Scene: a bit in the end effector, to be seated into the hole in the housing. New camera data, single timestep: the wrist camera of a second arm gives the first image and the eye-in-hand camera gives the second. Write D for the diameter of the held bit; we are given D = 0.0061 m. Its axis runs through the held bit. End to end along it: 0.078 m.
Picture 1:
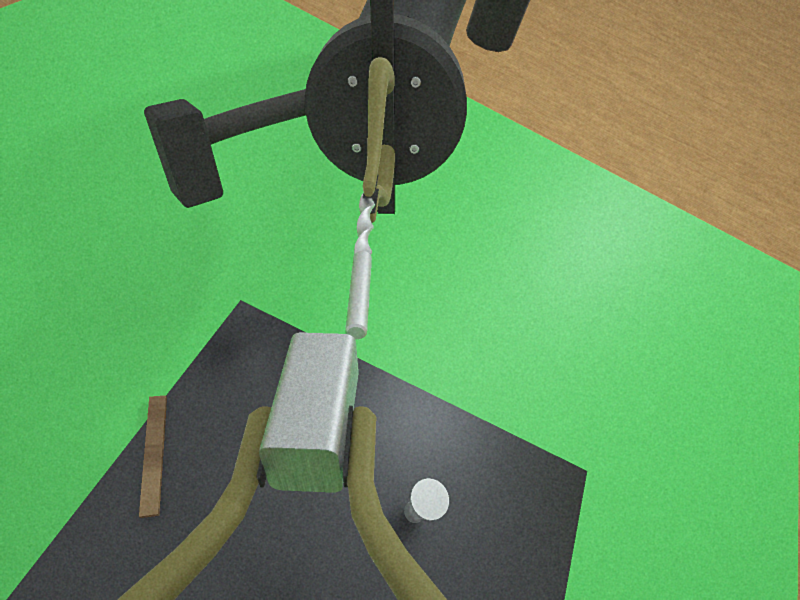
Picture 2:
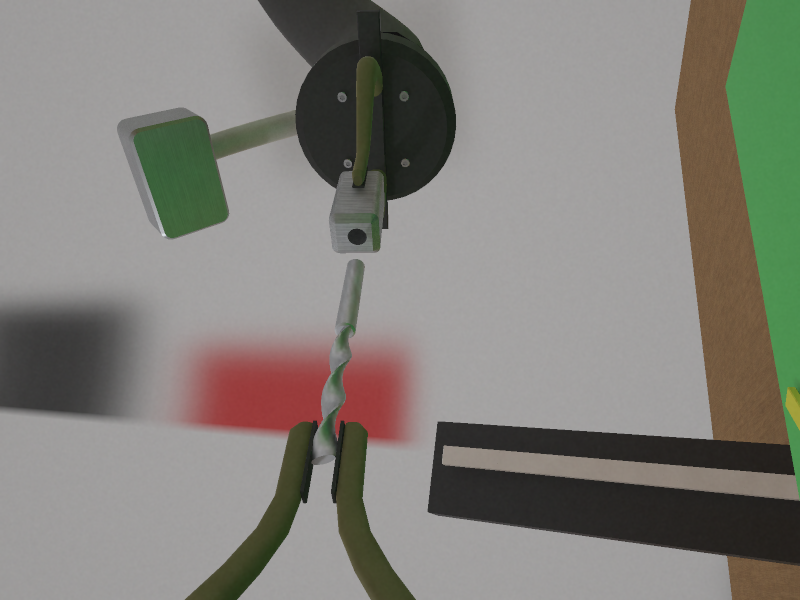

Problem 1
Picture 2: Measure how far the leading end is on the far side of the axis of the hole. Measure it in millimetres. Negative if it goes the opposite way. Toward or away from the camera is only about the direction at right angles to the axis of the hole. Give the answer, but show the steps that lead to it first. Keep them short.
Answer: Picture 2: leading end at (356, 265), hole at (357, 236)
Picture 1: leading end at (356, 333), hole at (326, 352)
Let g be the gap along the axis, d the offset away from picture 2's camera, and s the offset to the right in picture 2
s ≈ 1.2 mm
In picture 2 it looks 9.7 mm out along the axis: 0.54 g + 0.84 d - 0.01 s = 9.7
In picture 1 it looks 6.7 mm across the axis (right is positive): 0.9 d + 0.43 s = 6.7
Solving: g = 7.3 mm, d = 6.9 mm
Answer: +6.9
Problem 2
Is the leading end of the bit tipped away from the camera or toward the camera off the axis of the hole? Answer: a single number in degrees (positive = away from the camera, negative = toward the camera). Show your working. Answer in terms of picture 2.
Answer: Leading end at (356, 265)
50 mm back along its center line: (338, 368)
If it were straight, that would be at (339, 375)
The difference has a component of 6.3 px toward the camera
At about 2.55 px/mm, that's 6.3 / 2.55 = 2.5 mm
Its back end leans asin(2.5 / 50) = 3° that way, so its leading end points away from the camera
Answer: +3
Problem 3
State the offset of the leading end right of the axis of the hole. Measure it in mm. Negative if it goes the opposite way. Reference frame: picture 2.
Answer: +1.2
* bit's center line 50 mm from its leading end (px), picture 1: (364, 232)
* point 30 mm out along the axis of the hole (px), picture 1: (341, 281)
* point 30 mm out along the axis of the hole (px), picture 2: (348, 291)
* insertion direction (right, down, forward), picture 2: [0.02, -0.64, 0.77]
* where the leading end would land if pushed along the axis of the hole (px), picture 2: (357, 253)
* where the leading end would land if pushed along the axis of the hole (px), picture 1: (353, 352)
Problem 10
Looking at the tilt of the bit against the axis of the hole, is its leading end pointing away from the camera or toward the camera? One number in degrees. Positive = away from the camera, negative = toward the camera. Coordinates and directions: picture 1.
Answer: -1
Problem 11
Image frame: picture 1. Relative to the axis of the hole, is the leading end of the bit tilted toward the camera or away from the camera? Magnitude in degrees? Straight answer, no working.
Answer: toward, 1°
